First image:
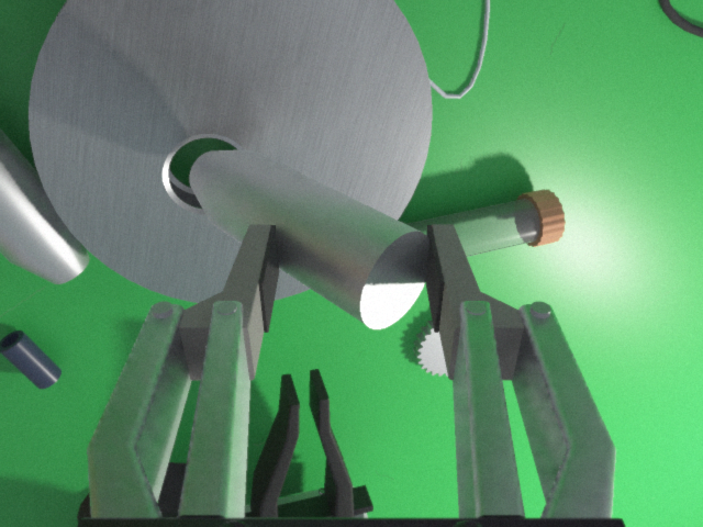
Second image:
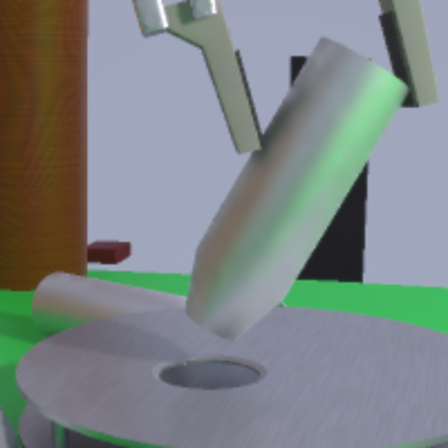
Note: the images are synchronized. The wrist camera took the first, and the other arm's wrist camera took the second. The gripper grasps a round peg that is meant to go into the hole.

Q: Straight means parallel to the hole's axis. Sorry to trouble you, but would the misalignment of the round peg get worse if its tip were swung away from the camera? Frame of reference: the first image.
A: No
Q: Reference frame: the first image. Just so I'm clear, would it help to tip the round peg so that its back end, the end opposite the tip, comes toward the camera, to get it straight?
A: Yes
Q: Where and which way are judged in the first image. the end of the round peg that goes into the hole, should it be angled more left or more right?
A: right
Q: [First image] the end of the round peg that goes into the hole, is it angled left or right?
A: left
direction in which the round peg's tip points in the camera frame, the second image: [-0.51, 0.84, 0.18]
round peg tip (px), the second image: (210, 324)
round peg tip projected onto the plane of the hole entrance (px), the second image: (209, 364)
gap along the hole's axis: 12.9 mm
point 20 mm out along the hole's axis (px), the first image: (214, 199)
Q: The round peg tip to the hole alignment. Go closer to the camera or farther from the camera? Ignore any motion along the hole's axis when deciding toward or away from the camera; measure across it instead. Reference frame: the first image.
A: farther
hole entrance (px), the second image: (209, 371)
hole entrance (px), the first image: (209, 175)
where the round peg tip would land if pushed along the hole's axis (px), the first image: (207, 160)
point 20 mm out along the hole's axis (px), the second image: (210, 306)
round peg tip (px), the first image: (210, 174)
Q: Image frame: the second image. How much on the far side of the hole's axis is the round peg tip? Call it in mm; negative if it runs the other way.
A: 6.6
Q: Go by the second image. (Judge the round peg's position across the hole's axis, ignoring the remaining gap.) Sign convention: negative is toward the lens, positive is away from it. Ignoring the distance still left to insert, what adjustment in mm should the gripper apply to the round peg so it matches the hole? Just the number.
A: -6.6
